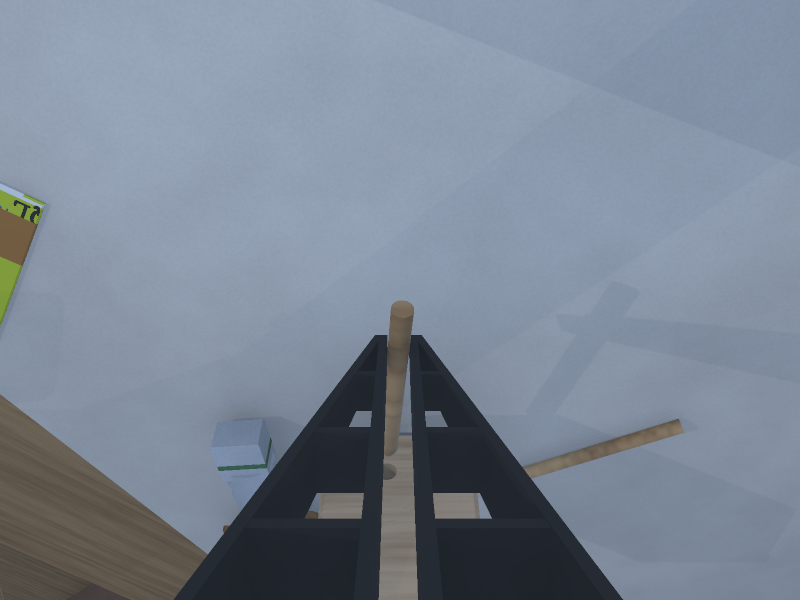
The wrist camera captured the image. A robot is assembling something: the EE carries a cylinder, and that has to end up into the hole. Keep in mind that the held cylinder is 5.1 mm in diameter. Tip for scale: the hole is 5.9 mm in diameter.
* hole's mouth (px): [386, 471]
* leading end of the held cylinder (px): [388, 452]
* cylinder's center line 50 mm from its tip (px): [399, 344]
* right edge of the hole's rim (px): [396, 471]
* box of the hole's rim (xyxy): [376, 463, 396, 479]
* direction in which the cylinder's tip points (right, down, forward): [-0.06, 0.66, 0.74]
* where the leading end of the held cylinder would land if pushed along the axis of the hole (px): [388, 466]
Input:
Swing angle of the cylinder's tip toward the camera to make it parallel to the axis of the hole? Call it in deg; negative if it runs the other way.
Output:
9
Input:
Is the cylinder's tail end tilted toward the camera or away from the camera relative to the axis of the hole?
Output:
toward
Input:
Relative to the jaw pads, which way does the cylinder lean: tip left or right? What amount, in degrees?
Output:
left, 4 deg
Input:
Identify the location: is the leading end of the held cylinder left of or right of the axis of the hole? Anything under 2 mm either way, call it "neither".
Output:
neither
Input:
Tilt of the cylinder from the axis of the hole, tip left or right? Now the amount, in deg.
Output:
left, 3 deg
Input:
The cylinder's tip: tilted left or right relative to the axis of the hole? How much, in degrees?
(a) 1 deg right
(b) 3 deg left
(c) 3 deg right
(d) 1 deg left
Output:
b
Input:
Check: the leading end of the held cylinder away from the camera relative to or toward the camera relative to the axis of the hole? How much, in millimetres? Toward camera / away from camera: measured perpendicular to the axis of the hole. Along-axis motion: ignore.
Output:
away, 2.0 mm
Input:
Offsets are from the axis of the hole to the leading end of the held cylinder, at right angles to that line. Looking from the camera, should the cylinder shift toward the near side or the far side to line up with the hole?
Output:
Near side
